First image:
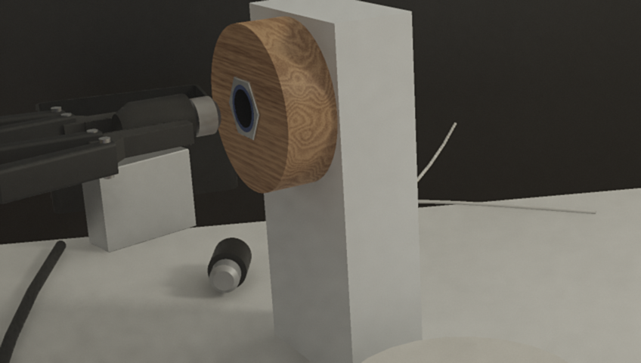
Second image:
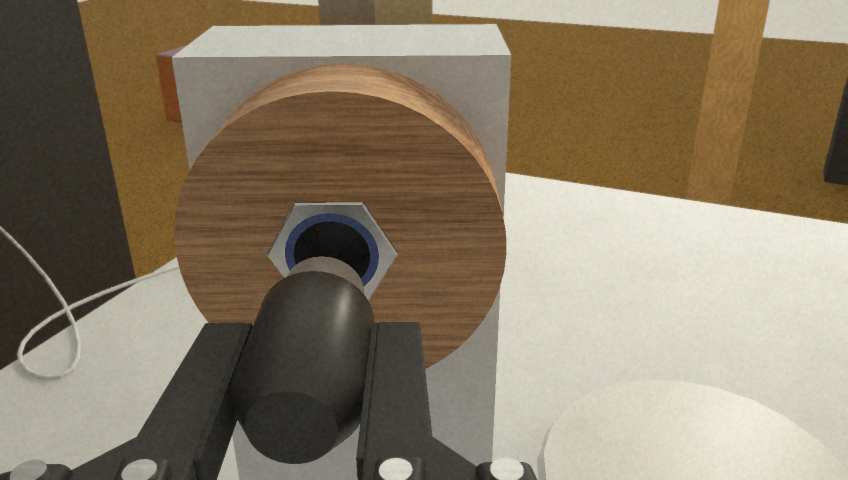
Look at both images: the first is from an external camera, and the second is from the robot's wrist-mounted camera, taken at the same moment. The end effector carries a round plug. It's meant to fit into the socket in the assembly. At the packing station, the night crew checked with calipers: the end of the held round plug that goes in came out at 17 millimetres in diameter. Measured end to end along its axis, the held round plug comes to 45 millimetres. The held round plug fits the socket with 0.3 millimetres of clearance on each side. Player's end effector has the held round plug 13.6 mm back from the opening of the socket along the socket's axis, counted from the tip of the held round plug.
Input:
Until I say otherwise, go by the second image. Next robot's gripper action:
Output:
It's lined up and straight, so push it straight in.
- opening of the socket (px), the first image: (243, 108)
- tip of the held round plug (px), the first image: (215, 114)
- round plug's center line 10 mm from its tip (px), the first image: (194, 117)
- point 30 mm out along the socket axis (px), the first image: (181, 120)
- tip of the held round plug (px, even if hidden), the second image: (325, 286)
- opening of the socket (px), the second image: (331, 255)
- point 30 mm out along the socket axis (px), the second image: (315, 328)
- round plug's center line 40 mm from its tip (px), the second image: (296, 406)
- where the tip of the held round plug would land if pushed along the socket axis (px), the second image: (332, 256)
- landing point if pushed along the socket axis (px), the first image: (243, 108)
